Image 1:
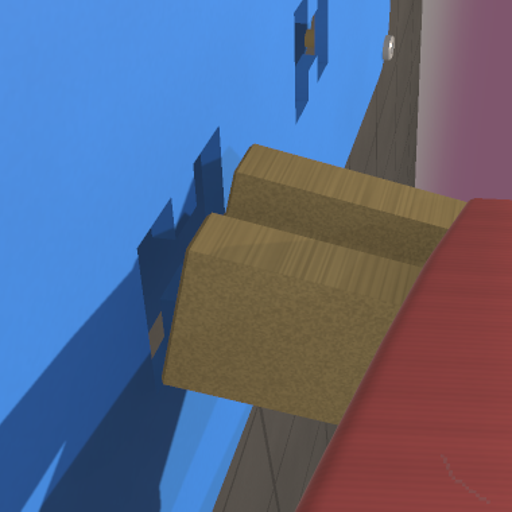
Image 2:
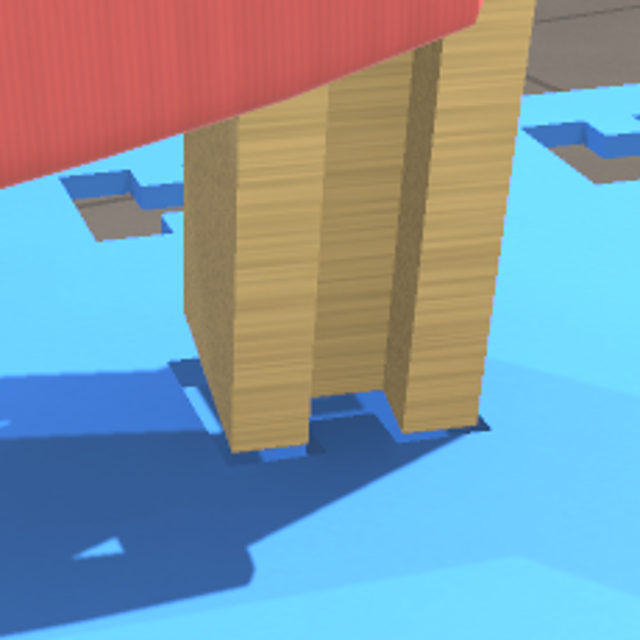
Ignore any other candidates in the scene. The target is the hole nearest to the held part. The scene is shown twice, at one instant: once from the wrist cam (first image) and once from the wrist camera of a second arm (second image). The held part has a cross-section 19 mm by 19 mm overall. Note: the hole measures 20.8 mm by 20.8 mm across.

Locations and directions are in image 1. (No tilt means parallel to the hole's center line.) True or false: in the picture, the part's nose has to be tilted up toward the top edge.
False
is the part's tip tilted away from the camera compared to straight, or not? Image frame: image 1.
no
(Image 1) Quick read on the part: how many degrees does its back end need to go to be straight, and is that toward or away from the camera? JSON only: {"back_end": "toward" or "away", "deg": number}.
{"back_end": "toward", "deg": 8}
